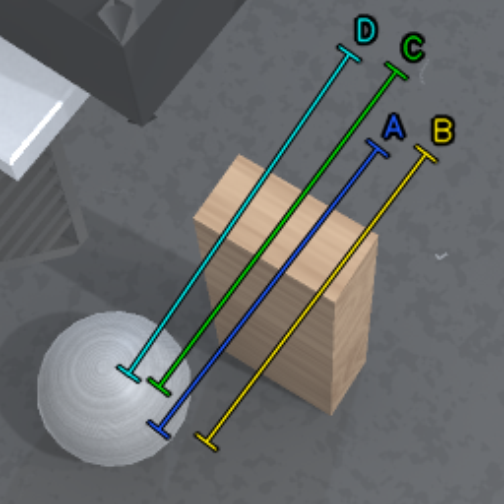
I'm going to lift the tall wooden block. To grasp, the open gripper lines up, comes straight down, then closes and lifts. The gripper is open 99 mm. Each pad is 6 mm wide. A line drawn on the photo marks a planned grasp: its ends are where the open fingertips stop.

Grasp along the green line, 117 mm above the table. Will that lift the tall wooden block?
No
